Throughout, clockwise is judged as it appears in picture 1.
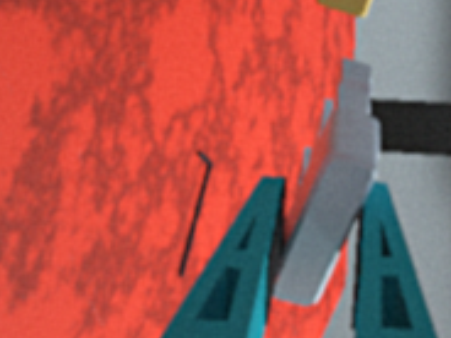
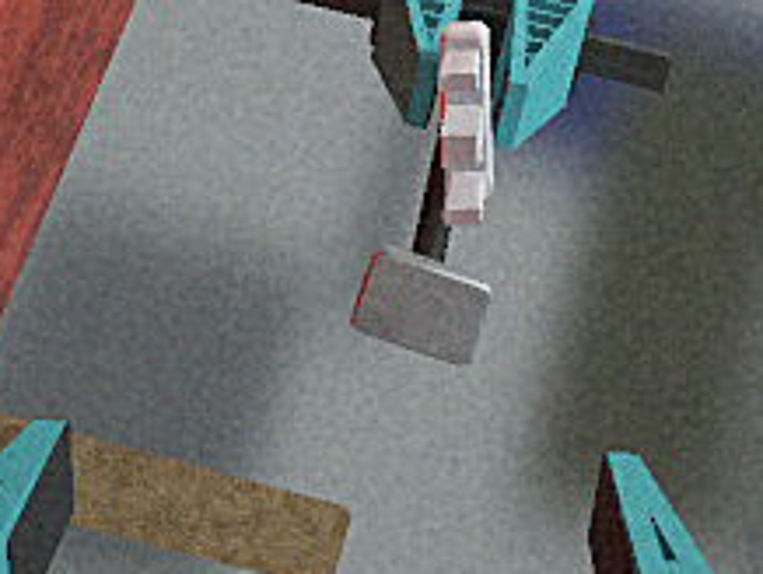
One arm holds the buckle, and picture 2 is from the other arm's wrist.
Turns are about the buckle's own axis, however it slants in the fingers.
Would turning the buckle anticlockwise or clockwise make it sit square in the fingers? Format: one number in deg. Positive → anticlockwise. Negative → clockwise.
16
